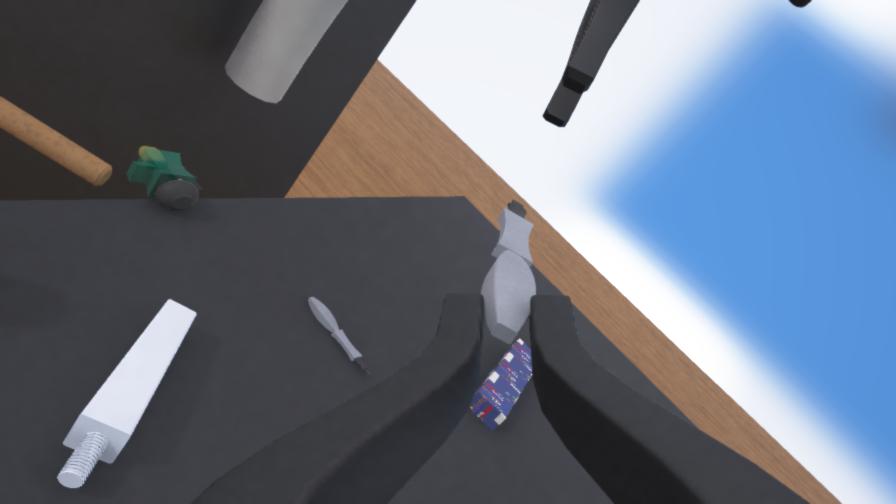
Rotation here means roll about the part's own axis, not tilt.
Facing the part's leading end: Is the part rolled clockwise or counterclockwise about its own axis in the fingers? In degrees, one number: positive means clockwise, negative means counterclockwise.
-30
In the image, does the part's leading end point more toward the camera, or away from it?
away
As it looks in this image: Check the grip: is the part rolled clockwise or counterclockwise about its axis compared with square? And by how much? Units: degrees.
30 degrees clockwise
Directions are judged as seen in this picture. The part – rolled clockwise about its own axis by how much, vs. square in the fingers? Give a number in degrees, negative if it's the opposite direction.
+30
